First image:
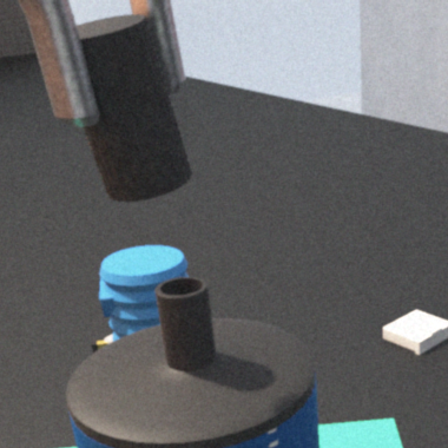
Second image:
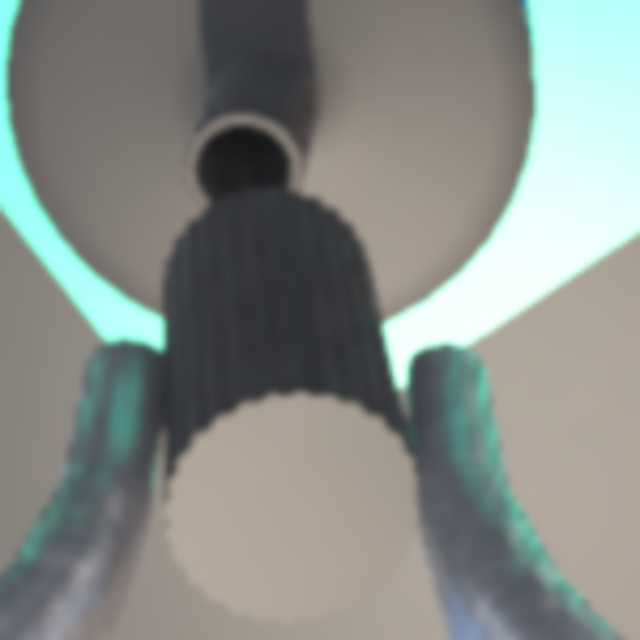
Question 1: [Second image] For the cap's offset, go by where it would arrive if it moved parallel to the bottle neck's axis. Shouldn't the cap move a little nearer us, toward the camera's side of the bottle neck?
No

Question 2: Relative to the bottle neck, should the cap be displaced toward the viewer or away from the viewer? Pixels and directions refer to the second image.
Away from the viewer

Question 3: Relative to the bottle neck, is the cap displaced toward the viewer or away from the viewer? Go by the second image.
Toward the viewer

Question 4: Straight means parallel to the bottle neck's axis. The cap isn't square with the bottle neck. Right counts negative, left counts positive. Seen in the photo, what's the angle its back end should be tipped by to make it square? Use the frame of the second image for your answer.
10°

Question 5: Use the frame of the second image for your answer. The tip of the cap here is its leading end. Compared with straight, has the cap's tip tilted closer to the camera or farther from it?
Closer to the camera.

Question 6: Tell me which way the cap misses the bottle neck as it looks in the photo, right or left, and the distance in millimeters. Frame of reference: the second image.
Right, 5 millimeters

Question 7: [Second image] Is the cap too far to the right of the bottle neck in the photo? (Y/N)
Y
